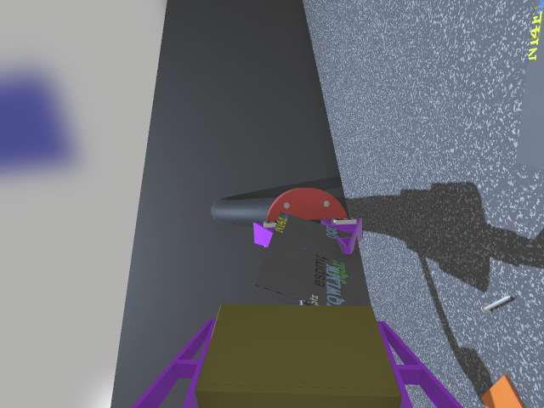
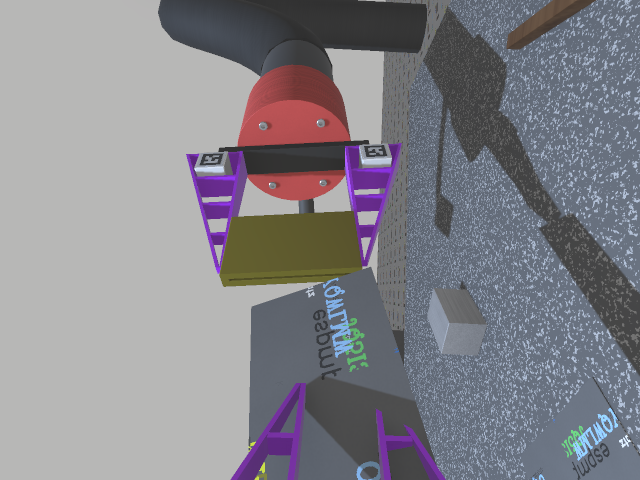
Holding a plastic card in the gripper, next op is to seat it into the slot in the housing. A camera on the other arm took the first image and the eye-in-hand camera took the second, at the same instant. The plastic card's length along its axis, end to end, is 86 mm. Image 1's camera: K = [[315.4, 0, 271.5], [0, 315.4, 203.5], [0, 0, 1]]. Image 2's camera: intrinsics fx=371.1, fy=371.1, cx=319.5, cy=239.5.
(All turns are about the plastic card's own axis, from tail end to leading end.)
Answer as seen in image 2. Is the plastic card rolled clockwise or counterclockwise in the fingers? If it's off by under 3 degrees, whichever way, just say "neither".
Counterclockwise
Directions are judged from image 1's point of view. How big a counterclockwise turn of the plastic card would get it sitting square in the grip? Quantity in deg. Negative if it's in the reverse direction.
17
